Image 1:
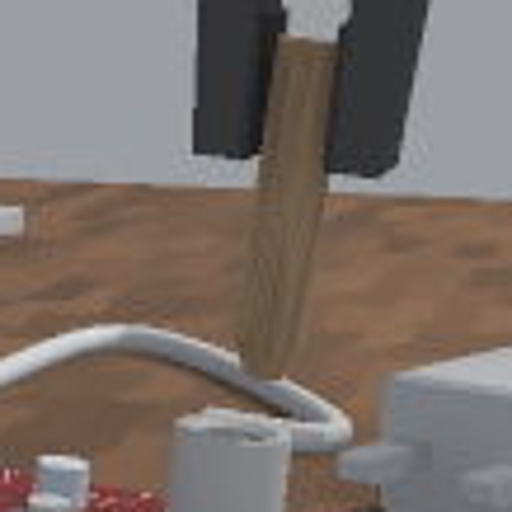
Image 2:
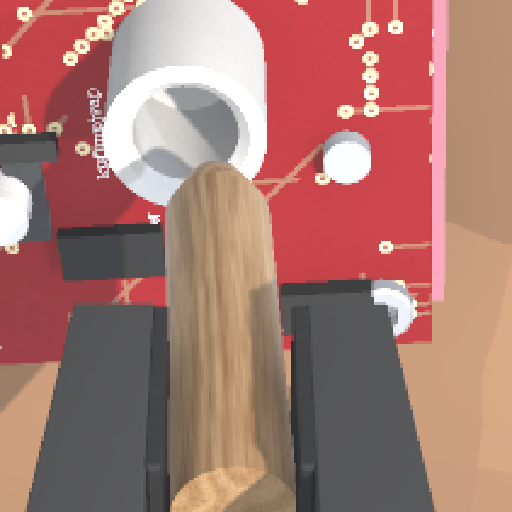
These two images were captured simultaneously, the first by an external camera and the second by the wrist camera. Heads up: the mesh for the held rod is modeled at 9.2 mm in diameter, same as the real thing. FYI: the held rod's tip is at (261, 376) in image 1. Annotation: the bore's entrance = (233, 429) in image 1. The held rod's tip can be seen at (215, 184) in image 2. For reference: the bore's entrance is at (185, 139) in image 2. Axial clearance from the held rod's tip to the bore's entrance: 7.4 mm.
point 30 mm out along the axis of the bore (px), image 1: (260, 199)
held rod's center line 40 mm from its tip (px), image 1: (310, 69)
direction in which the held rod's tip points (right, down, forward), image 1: [-0.15, 0.98, 0.12]
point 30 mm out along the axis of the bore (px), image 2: (178, 336)
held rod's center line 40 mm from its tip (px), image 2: (232, 482)
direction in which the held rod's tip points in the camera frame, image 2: [-0.04, -0.64, 0.77]
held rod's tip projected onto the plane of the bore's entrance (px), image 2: (215, 140)
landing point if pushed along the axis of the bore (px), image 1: (255, 432)
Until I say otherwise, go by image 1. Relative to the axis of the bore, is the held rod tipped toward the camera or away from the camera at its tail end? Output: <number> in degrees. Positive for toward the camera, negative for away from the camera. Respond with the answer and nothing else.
0
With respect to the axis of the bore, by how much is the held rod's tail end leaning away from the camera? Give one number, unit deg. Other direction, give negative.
0
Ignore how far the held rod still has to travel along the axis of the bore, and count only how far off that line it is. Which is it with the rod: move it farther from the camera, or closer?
Move it farther from the camera, 0.6 mm.
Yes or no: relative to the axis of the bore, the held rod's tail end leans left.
no
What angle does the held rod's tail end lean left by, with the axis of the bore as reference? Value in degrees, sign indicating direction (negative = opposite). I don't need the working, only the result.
-2
